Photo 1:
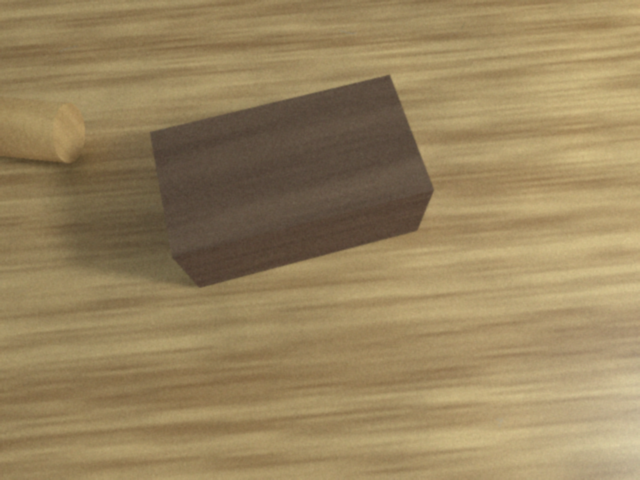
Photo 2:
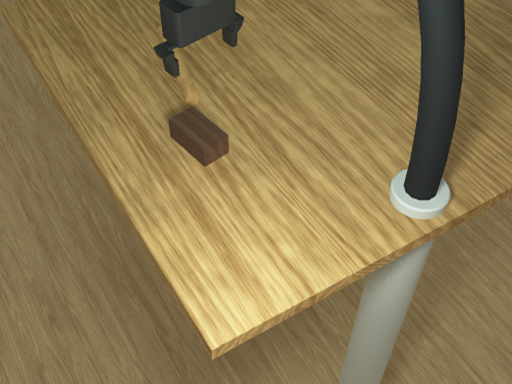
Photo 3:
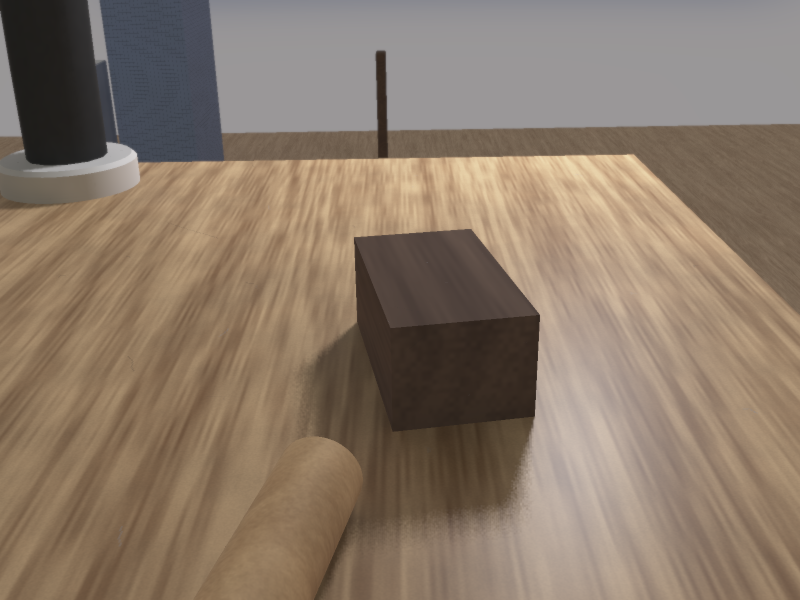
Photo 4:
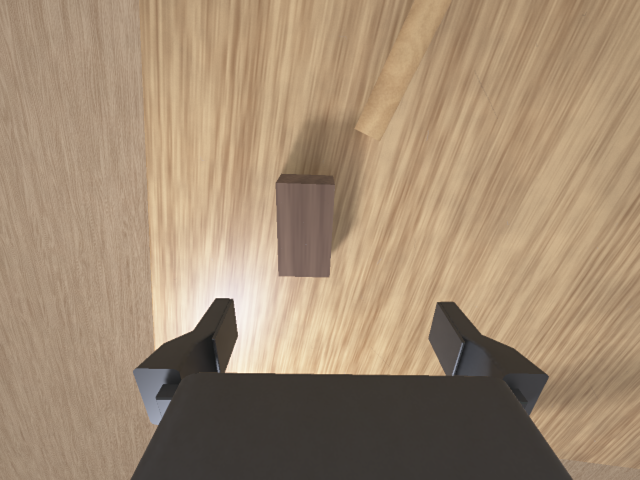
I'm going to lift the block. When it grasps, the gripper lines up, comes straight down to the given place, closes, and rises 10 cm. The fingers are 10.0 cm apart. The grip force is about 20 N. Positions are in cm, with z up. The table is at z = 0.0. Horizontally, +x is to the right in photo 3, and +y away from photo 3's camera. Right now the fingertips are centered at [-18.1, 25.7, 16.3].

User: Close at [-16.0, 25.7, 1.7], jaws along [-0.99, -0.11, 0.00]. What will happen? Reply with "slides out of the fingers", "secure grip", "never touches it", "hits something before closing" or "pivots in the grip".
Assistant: secure grip
